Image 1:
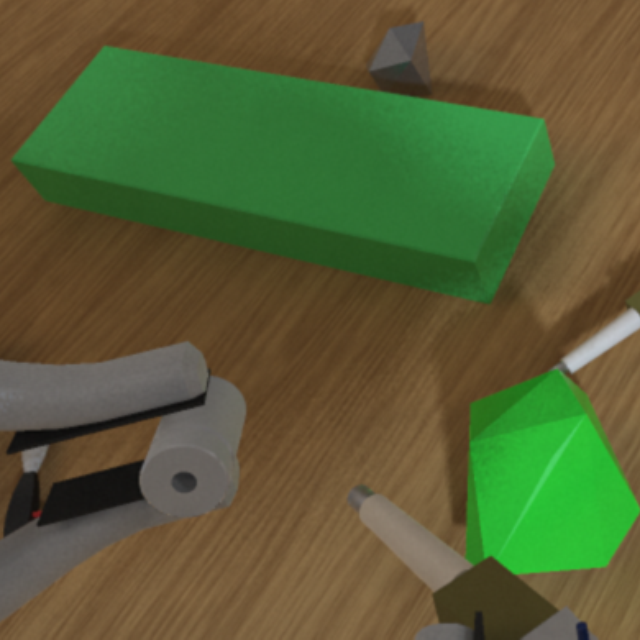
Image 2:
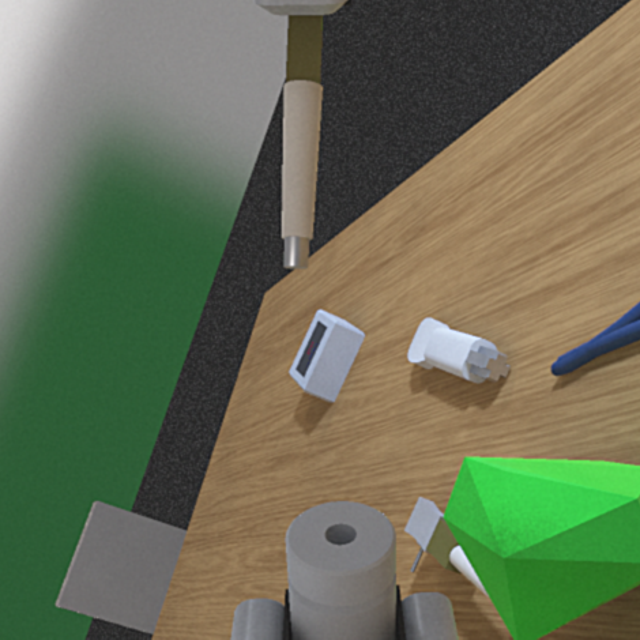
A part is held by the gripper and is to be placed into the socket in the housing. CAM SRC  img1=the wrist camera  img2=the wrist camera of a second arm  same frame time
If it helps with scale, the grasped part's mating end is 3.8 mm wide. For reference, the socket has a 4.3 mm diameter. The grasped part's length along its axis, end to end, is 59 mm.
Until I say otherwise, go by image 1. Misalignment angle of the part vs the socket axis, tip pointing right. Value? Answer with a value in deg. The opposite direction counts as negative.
-29
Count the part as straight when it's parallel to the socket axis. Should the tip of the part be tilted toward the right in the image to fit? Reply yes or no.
yes
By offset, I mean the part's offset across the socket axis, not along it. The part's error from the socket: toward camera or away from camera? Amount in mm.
Toward camera, 17.9 mm.
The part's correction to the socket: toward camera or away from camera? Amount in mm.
Away from camera, 17.9 mm.
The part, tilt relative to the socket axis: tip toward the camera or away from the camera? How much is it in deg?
Away, 9 degrees
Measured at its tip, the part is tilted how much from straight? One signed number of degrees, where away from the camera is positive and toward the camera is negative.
+9°
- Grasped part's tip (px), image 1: (358, 495)
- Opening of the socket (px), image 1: (184, 482)
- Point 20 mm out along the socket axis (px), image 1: (161, 554)
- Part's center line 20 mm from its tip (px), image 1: (430, 558)
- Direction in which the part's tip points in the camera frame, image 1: [-0.63, -0.26, 0.74]
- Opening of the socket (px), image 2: (340, 534)
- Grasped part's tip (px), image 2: (295, 267)
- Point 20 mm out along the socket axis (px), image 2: (336, 406)
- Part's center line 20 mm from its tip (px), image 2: (301, 139)
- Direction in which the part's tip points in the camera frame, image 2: [-0.04, 1.00, -0.07]
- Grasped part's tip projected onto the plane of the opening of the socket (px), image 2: (303, 407)
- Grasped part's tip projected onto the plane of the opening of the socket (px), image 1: (360, 413)
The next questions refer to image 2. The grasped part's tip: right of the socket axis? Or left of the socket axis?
Left
